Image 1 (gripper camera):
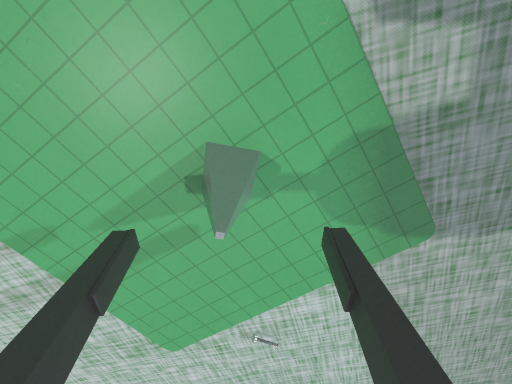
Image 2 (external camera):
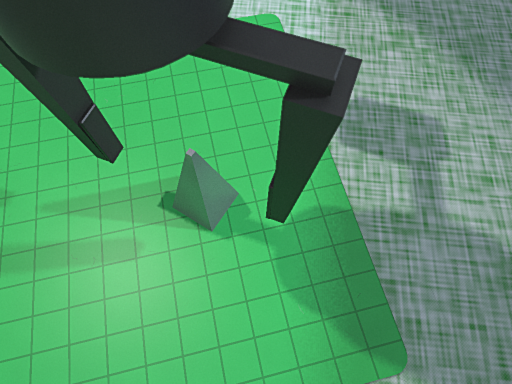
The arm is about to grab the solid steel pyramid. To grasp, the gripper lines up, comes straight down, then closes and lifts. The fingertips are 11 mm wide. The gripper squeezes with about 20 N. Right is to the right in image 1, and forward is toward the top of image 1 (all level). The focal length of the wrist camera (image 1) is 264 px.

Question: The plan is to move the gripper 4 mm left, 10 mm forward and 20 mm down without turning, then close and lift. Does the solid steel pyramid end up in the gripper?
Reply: Yes.

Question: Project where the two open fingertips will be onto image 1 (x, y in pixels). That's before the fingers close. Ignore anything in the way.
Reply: (140, 198) and (307, 196)
